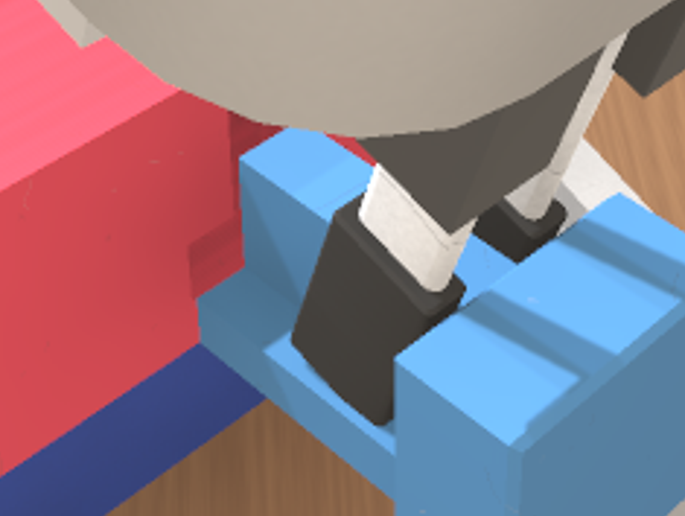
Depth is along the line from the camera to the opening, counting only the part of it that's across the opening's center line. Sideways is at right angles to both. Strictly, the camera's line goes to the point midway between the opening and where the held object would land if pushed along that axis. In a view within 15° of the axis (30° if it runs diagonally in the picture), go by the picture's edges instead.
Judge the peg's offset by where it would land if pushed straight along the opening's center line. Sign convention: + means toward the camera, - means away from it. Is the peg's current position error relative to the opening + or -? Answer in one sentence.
The error is +.
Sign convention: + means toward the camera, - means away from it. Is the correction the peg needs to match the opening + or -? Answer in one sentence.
The correction is -.
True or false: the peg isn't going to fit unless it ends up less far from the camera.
False
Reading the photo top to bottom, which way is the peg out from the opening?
Toward the bottom
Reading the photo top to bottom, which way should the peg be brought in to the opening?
Toward the top
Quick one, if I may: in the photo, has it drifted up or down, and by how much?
Down, 4.3 mm
